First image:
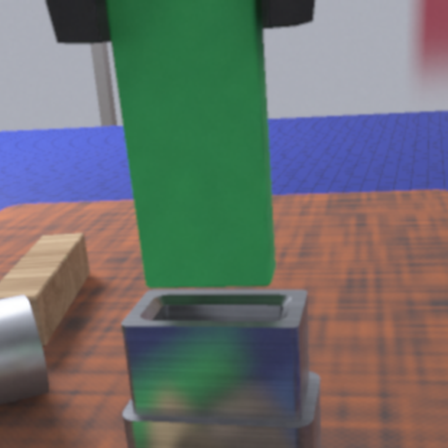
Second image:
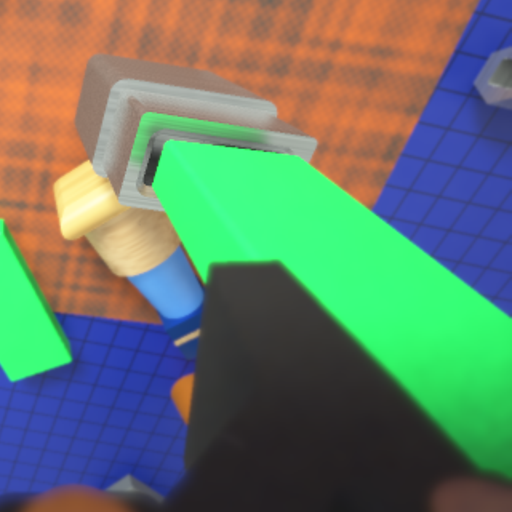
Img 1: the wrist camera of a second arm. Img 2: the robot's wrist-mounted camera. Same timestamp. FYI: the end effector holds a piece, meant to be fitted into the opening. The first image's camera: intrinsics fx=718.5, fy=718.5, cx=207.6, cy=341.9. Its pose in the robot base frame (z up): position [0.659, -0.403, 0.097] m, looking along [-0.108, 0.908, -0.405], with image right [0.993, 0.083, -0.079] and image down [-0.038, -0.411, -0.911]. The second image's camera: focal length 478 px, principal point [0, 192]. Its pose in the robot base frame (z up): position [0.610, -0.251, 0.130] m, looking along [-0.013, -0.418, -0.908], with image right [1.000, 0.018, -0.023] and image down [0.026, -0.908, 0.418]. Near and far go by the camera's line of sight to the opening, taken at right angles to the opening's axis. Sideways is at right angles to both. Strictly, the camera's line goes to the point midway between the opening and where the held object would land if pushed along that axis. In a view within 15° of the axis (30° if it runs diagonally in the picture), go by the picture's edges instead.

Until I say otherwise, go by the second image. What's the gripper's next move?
Tilt the piece's tail end 3° toward the top of the picture, pivoting on its leading end. Shift the piece 1.1 mm toward the bottom of the picture and 1.8 mm away from the viewer. Then push it straight in.
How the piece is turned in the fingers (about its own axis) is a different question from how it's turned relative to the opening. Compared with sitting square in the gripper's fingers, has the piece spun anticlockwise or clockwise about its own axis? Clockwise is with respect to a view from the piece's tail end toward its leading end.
Clockwise
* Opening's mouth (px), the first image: [216, 307]
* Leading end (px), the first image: [211, 278]
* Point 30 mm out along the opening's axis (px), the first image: [203, 135]
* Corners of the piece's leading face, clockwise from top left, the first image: [159, 271], [273, 269], [268, 286], [148, 288]
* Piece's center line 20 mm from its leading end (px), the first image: [200, 167]
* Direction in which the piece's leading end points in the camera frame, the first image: [0.09, 0.89, 0.45]
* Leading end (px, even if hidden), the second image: [223, 172]
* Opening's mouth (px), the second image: [214, 172]
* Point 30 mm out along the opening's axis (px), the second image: [310, 268]
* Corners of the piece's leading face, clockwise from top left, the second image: [167, 141], [296, 157], [277, 201], [154, 186]
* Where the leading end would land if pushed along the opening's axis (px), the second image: [212, 162]
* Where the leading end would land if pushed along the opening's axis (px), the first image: [213, 303]
